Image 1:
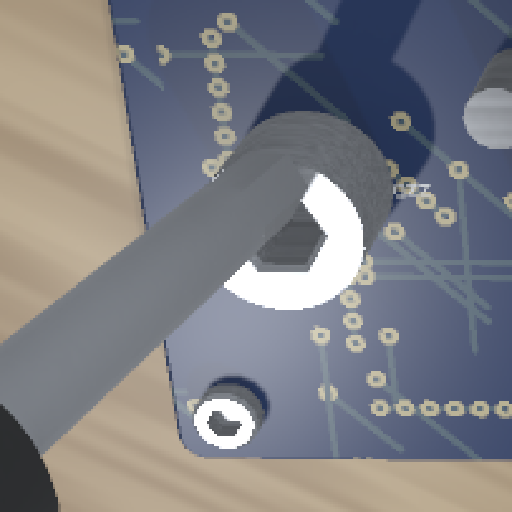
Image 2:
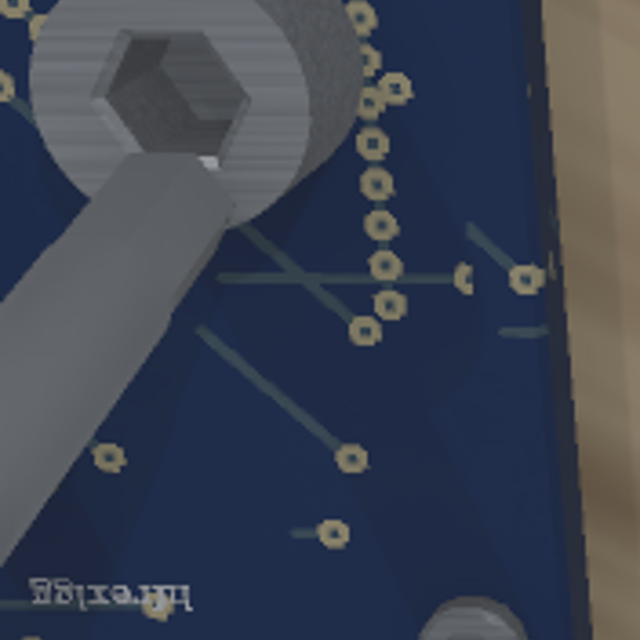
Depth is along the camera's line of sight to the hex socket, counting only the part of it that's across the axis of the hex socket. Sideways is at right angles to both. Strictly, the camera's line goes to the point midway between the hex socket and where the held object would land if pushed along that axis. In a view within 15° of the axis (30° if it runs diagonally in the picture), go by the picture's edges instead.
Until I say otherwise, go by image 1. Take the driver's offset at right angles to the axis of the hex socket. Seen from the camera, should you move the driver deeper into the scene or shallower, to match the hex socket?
Deeper
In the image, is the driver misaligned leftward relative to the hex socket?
Yes
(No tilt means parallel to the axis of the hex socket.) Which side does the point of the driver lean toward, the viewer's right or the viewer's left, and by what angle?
The viewer's right, 6°
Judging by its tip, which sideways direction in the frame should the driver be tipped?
Left
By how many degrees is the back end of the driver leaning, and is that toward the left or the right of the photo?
6°, toward the left.
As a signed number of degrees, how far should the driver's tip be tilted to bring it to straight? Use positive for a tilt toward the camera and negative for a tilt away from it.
+8°
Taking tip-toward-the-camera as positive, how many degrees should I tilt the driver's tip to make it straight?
8 degrees
